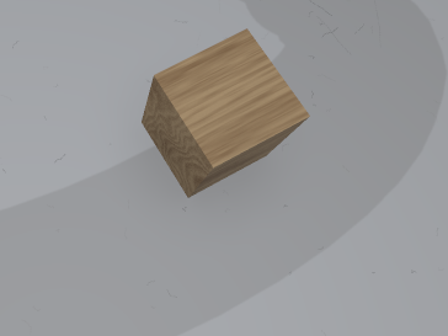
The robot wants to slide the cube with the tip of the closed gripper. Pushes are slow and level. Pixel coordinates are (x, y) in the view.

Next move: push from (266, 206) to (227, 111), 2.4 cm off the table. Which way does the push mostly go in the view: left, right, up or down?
up

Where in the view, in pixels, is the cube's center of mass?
(215, 119)

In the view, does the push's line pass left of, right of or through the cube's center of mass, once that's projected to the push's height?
Right of it

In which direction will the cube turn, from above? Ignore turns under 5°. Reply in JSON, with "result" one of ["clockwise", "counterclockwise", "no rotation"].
{"result": "counterclockwise"}
